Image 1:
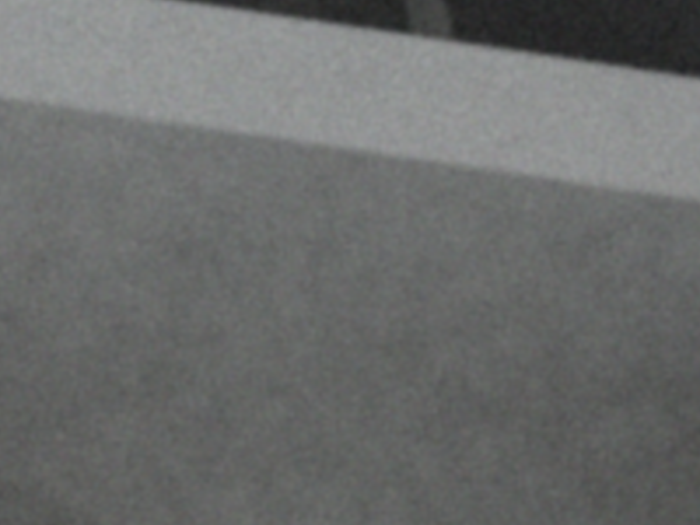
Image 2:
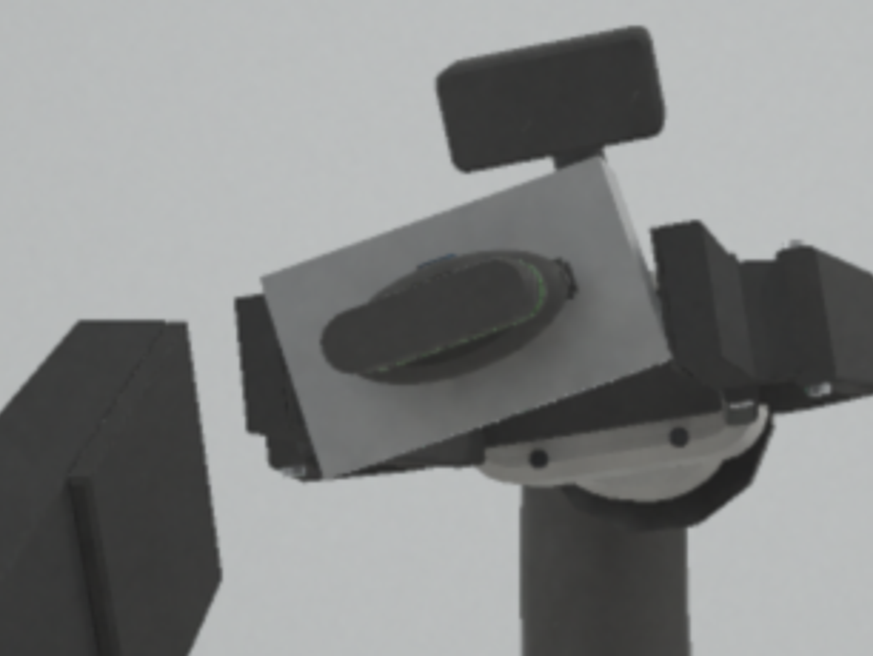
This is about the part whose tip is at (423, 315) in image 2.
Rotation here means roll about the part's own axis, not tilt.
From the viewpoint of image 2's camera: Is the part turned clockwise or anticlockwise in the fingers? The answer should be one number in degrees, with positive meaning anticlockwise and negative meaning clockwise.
10
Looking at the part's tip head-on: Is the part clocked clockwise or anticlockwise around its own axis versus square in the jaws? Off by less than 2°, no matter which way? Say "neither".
Anticlockwise
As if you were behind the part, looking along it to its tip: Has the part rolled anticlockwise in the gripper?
No
